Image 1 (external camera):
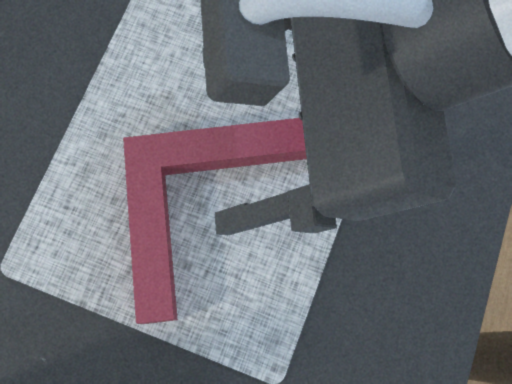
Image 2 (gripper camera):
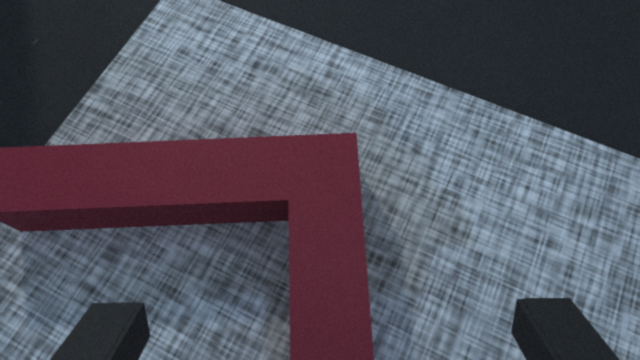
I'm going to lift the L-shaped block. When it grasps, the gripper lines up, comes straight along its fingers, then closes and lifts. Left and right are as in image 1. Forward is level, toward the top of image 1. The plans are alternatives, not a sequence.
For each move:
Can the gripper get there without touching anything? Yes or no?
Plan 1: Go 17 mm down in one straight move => Yes
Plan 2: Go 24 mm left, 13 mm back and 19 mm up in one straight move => Yes
